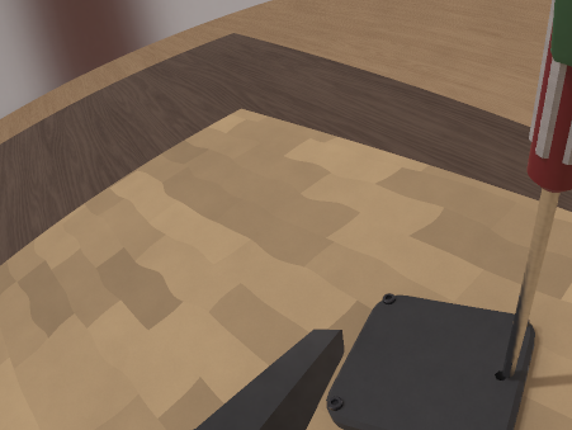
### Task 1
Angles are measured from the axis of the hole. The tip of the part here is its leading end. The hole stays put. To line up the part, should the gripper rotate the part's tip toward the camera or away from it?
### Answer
Rotate the tip 5° toward the camera.

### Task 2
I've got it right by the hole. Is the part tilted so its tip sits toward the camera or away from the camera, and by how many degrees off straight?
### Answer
Tip away from the camera, 5°

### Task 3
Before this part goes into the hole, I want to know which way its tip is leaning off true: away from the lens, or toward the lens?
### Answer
Away from the lens

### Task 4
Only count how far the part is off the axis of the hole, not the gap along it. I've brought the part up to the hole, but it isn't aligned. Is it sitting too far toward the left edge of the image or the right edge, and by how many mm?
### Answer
The right edge, 2.2 mm

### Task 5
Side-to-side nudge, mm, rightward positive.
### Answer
-2.2 mm

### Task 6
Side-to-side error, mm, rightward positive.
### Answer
2.2 mm

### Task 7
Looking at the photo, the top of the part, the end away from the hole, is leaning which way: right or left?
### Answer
right
